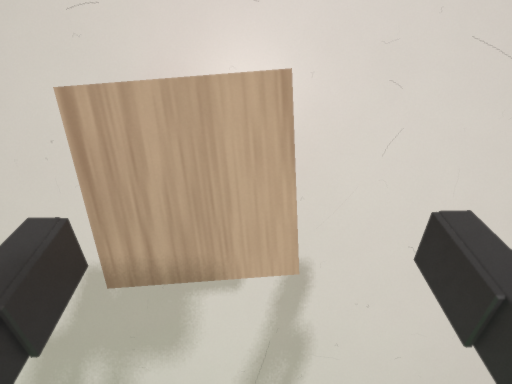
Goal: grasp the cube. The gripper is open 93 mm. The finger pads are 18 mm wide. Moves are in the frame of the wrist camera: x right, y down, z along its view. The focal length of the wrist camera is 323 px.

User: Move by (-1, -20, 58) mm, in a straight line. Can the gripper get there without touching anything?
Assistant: No

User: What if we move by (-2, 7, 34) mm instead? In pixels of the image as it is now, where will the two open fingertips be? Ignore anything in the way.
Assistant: (123, 245) and (370, 241)

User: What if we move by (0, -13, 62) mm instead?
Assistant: (153, 194) and (352, 191)

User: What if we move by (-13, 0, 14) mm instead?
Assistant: (63, 235) and (358, 230)
